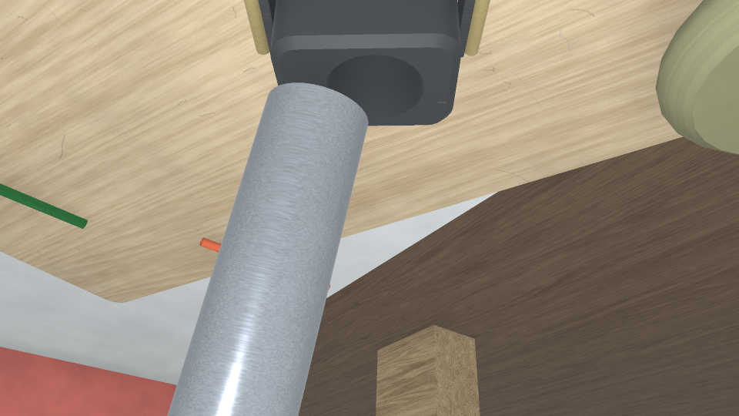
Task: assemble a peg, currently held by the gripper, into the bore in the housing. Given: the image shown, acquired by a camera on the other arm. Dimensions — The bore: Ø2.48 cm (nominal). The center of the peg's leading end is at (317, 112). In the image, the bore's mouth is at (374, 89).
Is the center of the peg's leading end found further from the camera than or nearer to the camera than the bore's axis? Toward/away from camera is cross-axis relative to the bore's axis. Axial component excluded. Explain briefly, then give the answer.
Tip at (317, 112), bore at (374, 89)
Gap along the axis ≈ 10.5 mm
Pushed straight in, it lands at (320, 78)
Its miss has a component of 8.5 px nearer to the camera
Scale that way ≈ 2.63 px/mm
Offset = 8.5 / 2.63 = 3.2 mm
Answer: Nearer
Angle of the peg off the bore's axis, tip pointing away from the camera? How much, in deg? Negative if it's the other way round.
-7
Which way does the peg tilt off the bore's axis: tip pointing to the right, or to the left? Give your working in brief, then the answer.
Tip at (317, 112)
50 mm back along its center line: (260, 319)
If it were straight, that would be at (304, 317)
The difference has a component of 46.9 px to the left
At about 4.94 px/mm, that's 46.9 / 4.94 = 9.5 mm
Its rear end leans asin(9.5 / 50) = 11° that way, so its tip points to the right
Answer: Right
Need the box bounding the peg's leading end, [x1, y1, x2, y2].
[267, 82, 367, 138]
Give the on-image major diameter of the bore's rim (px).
98 px
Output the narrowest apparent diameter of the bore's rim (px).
63 px
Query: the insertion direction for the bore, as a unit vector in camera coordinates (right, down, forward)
[0.01, -0.89, 0.45]
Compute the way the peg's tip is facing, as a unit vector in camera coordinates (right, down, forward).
[0.21, -0.92, 0.34]
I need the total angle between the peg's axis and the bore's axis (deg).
13°
